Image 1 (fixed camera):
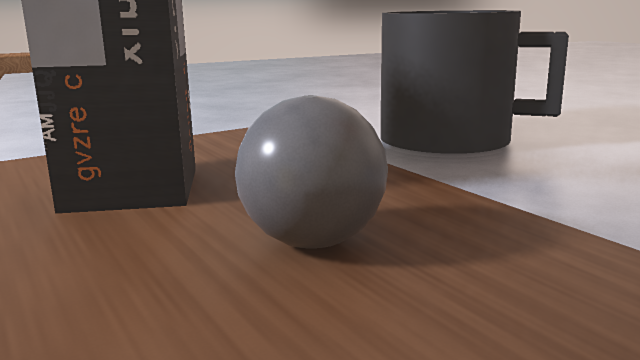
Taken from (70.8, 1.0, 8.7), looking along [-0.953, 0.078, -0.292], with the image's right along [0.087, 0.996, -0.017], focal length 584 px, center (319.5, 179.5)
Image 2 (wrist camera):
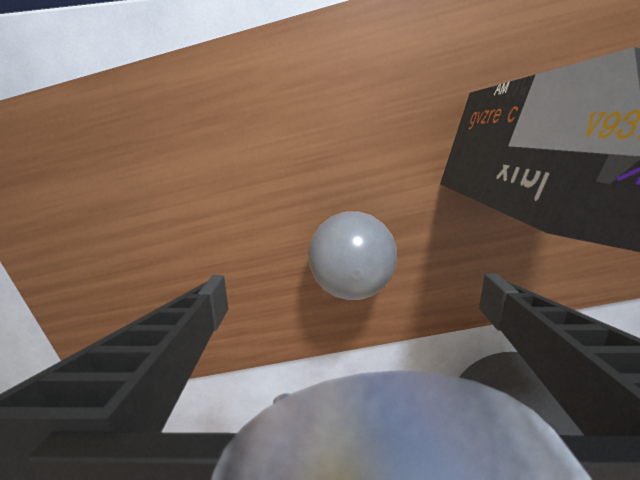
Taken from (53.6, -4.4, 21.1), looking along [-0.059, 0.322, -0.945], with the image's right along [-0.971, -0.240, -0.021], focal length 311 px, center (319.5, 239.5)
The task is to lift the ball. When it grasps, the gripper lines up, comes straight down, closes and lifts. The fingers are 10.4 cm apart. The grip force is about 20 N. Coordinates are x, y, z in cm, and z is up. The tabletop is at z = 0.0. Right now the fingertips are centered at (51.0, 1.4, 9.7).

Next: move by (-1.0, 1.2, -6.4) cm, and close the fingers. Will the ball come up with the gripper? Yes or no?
Yes

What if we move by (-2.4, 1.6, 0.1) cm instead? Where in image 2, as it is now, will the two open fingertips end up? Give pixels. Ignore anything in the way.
(276, 338) and (521, 338)
